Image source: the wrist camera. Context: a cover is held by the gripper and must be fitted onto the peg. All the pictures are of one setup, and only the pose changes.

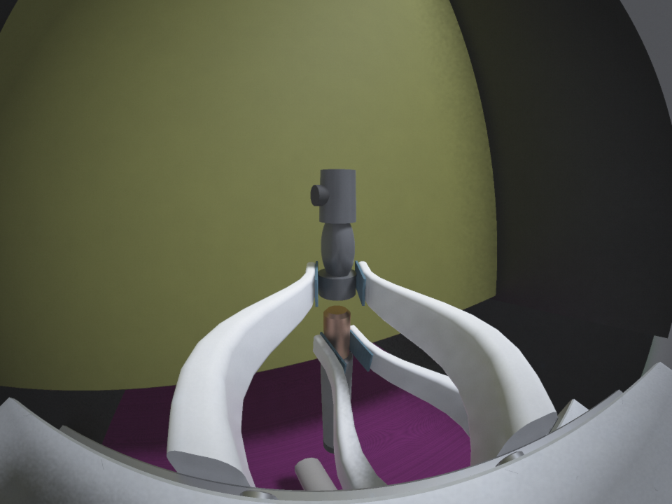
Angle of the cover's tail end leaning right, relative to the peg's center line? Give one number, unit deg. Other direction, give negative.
0

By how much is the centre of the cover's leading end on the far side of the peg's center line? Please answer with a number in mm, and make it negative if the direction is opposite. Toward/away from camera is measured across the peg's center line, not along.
0
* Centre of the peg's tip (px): [337, 309]

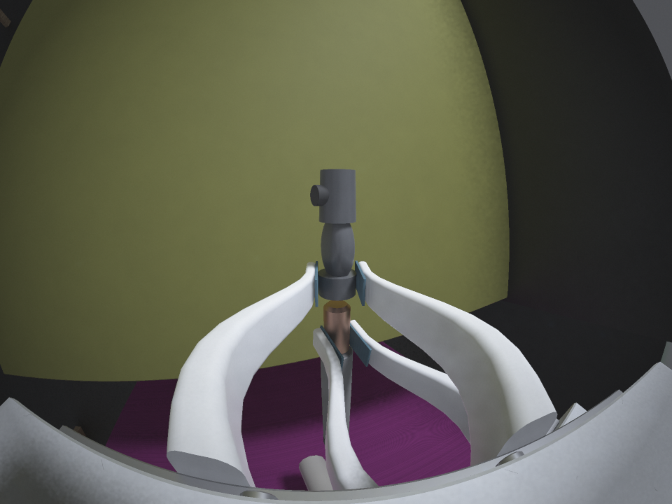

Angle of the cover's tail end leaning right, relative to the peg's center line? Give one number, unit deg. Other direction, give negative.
0

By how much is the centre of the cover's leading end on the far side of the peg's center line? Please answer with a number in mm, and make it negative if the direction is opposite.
-2
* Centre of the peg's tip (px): [337, 303]

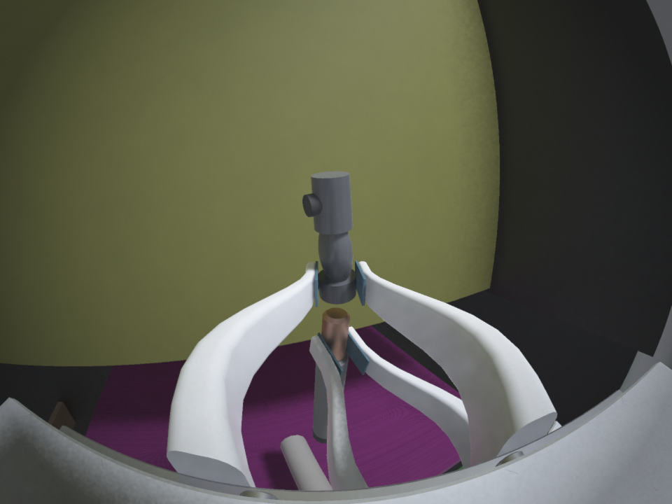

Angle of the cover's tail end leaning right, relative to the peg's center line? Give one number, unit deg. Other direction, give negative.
-7

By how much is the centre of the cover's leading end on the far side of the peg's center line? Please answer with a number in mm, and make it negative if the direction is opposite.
6
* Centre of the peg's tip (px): [336, 313]

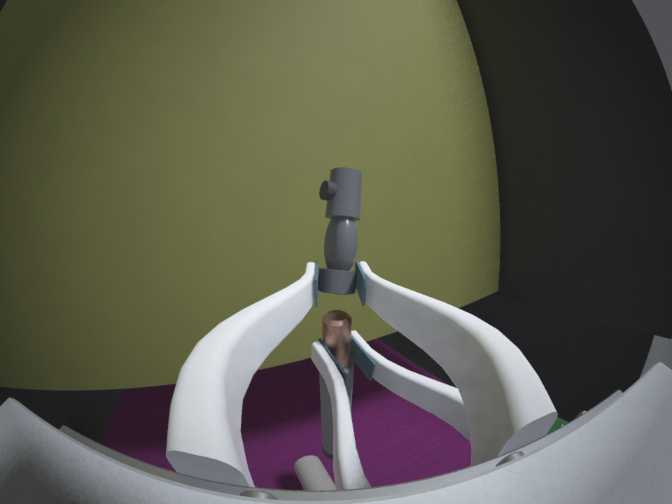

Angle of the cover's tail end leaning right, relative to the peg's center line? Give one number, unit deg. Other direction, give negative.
4

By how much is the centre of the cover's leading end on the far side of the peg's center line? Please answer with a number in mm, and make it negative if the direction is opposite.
10
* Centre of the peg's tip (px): [336, 315]

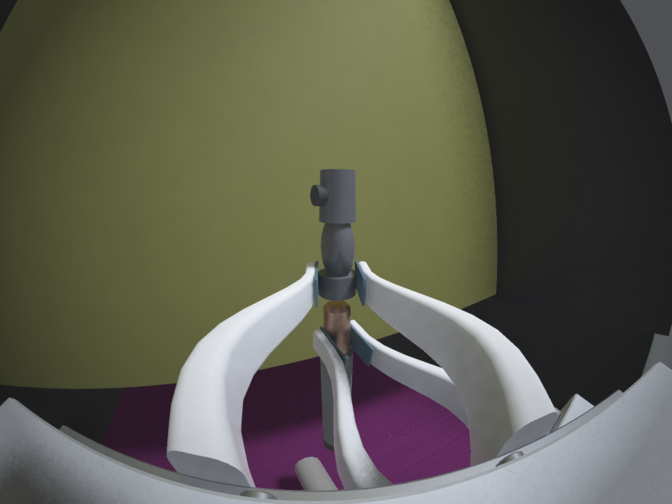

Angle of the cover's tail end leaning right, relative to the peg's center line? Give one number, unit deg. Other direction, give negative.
0

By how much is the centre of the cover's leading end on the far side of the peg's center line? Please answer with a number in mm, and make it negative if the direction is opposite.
0
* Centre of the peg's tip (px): [337, 303]

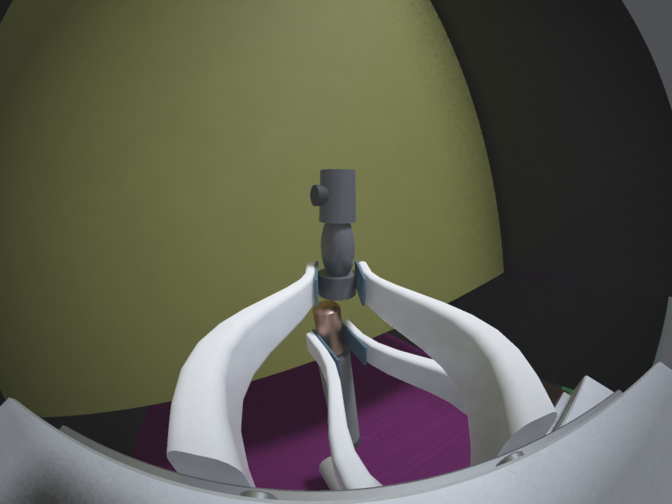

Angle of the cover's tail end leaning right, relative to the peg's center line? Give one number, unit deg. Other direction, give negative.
7

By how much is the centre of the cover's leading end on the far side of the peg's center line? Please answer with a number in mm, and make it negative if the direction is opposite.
2
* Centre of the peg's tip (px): [325, 304]

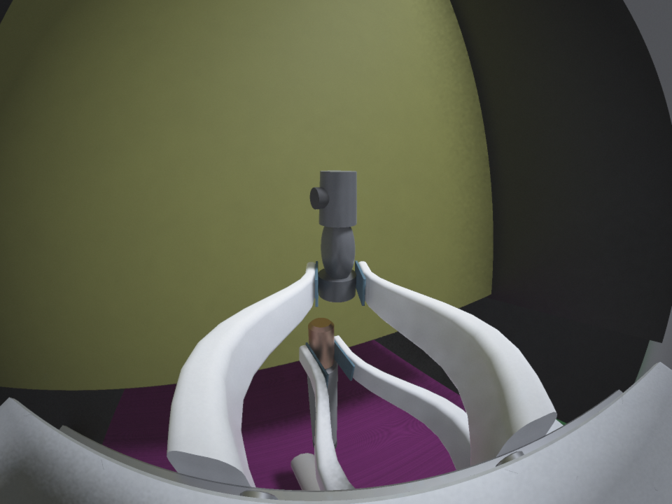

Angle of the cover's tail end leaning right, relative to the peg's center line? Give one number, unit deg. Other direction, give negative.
0

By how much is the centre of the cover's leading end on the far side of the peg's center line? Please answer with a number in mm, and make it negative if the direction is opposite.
-2
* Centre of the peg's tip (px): [321, 322]
